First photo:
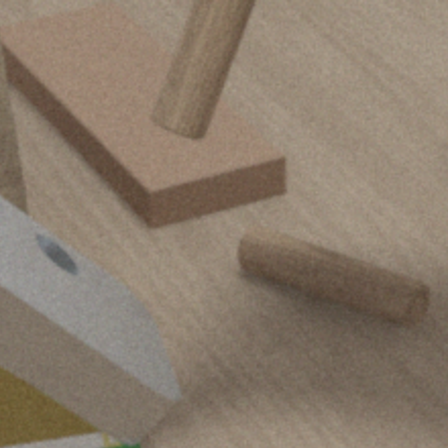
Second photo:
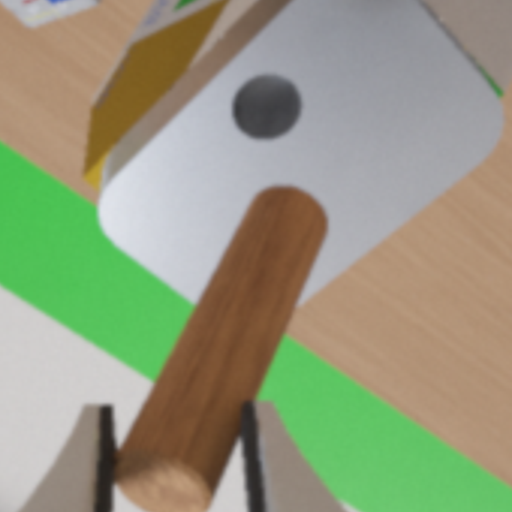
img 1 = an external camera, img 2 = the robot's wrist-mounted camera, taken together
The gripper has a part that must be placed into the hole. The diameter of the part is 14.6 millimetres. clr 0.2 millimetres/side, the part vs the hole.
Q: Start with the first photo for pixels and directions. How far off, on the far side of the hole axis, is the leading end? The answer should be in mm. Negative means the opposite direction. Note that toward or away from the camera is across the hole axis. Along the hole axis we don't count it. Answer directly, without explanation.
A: 1.0
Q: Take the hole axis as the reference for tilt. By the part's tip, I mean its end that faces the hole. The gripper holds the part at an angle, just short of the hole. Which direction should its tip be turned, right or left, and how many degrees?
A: Left, 22.3 degrees
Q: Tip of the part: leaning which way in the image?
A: Right
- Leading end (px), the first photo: (176, 130)
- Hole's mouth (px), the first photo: (57, 255)
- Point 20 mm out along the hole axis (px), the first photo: (108, 200)
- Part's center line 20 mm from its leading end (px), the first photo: (204, 56)
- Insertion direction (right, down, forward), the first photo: [-0.69, 0.67, 0.26]
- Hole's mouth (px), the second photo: (266, 108)
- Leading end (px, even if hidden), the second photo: (289, 217)
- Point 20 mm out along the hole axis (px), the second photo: (275, 153)
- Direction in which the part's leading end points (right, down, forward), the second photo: [0.35, -0.70, 0.62]
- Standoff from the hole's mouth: 45.7 mm
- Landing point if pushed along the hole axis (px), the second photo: (266, 103)
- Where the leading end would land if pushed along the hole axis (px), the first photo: (59, 255)
